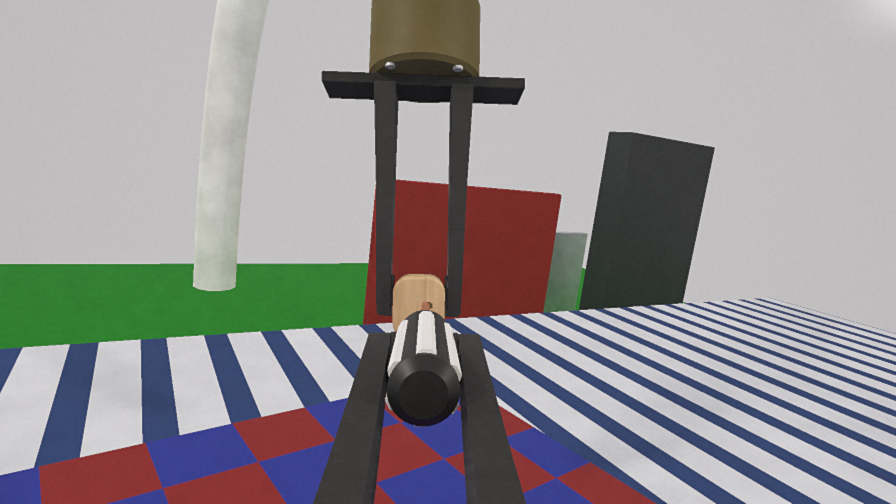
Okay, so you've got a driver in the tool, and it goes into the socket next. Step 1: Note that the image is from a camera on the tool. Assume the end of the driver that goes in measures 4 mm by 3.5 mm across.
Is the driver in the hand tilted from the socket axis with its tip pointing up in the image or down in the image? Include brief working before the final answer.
Tip at (425,305)
50 mm back along its center line: (424,329)
If it were straight, that would be at (425,323)
The difference has a component of 5.7 px down in the image
At about 2.66 px/mm, that's 5.7 / 2.66 = 2.1 mm
Its back end leans asin(2.1 / 50) = 2° that way, so its tip points up in the image
Answer: Up
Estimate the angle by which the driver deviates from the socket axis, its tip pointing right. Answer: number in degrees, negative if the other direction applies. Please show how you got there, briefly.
Tip at (425,305)
50 mm back along its center line: (424,329)
If it were straight, that would be at (425,323)
The difference has a component of 0.2 px left
At about 2.68 px/mm, that's 0.2 / 2.68 = 0.1 mm
Its back end leans asin(0.1 / 50) = 0° that way
Answer: 0
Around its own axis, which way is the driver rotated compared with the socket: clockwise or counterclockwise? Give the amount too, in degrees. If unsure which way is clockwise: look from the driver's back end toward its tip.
Can't tell exactly from this view: probably between 33° clockwise and 3° clockwise. A closer look or another angle would help.
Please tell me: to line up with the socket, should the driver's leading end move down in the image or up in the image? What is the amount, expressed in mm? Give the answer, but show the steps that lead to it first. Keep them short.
Tip at (425,305), socket at (428,306)
Gap along the axis ≈ 16.7 mm
Pushed straight in, it lands at (425,300)
Its miss has a component of 5.4 px up in the image
Scale that way ≈ 1.99 px/mm
Offset = 5.4 / 1.99 = 2.7 mm
Answer: Down, 2.7 mm
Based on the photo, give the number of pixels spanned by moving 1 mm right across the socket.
2.0
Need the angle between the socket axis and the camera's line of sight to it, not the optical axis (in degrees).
8°
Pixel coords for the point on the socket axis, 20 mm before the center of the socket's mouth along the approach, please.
(428,311)
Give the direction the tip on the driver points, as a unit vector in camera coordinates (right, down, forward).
[-0.04, -0.08, 1.00]
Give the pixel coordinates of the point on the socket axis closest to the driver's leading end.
(428,310)
